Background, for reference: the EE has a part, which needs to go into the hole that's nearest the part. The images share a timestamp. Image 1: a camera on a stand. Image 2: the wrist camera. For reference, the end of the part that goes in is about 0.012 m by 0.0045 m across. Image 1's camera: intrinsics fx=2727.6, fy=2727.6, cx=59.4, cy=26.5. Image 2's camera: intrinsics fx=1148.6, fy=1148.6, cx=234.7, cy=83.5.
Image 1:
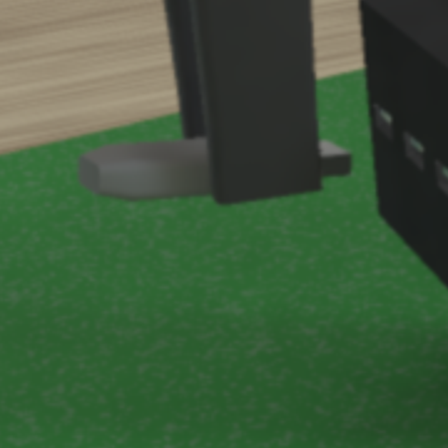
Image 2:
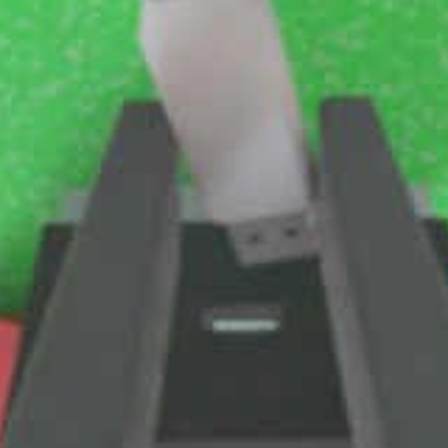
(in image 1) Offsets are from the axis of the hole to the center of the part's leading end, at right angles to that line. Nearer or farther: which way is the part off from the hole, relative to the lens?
Farther

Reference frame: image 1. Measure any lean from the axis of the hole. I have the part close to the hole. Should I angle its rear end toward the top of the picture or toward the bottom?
Bottom

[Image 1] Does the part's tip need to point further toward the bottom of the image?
No

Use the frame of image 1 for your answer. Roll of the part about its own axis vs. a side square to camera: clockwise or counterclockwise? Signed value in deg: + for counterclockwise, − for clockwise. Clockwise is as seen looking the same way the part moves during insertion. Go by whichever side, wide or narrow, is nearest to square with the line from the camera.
-15

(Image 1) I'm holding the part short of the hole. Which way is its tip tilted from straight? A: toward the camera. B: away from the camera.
B

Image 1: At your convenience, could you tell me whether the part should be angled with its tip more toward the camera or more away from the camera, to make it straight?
Toward
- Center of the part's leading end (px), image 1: (338, 157)
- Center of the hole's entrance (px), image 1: (413, 150)
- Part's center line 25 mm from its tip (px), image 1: (220, 165)
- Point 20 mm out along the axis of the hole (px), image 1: (312, 165)
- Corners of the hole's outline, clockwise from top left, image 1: (404, 130), (421, 145), (423, 170), (406, 154)
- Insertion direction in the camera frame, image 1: [0.98, -0.14, 0.11]
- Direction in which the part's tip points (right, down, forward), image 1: [0.94, -0.05, 0.34]
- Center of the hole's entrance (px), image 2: (244, 317)
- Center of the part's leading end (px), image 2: (279, 248)
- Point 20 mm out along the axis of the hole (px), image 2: (242, 220)
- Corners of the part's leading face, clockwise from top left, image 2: (240, 243), (318, 230), (320, 253), (241, 266)
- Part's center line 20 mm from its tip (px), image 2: (250, 158)
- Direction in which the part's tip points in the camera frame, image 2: [0.23, 0.72, 0.66]
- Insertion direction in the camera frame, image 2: [0.02, 0.83, 0.56]
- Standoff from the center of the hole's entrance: 14 mm
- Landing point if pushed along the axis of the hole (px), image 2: (279, 313)
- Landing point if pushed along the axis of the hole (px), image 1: (406, 147)

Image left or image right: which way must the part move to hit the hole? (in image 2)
Image left

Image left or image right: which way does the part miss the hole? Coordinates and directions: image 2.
Image right
